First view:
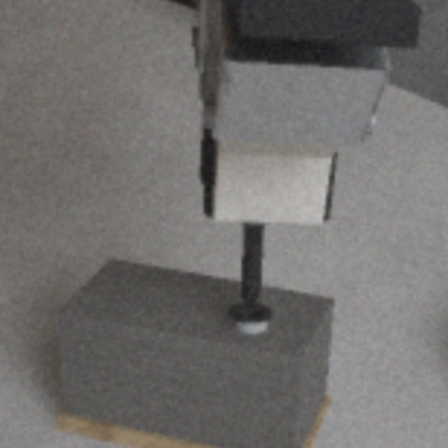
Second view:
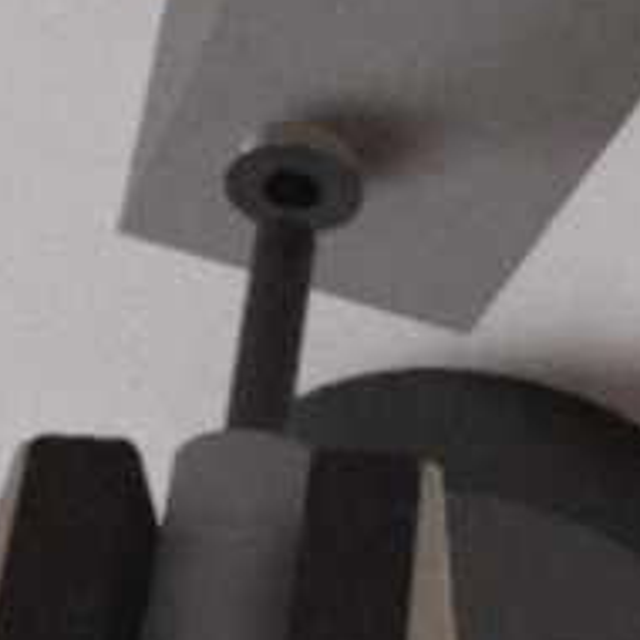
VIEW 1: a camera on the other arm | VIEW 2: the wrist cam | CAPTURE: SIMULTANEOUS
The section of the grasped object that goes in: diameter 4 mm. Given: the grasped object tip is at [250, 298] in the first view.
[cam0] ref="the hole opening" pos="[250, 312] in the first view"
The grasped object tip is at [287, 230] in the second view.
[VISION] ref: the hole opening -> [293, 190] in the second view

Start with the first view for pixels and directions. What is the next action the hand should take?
It's lined up and straight, so push it straight in.
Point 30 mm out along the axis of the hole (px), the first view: [255, 173]
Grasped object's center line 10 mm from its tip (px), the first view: [252, 253]
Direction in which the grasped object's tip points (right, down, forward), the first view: [-0.03, 0.80, 0.61]
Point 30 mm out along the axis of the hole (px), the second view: [232, 602]
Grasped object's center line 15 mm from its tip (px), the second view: [257, 428]
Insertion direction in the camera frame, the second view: [0.07, -0.80, 0.60]
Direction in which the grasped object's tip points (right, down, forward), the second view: [0.07, -0.80, 0.60]
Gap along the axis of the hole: 3 mm
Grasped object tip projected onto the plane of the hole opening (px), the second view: [293, 189]
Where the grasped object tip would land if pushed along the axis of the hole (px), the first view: [250, 313]
